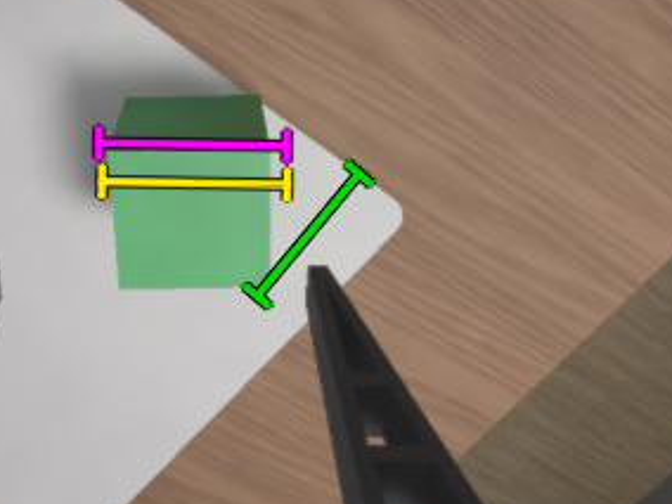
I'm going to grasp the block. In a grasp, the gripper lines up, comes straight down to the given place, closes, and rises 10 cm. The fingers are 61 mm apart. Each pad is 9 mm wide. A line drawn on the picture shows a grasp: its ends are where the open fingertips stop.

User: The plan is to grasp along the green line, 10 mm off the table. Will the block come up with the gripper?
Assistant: No.
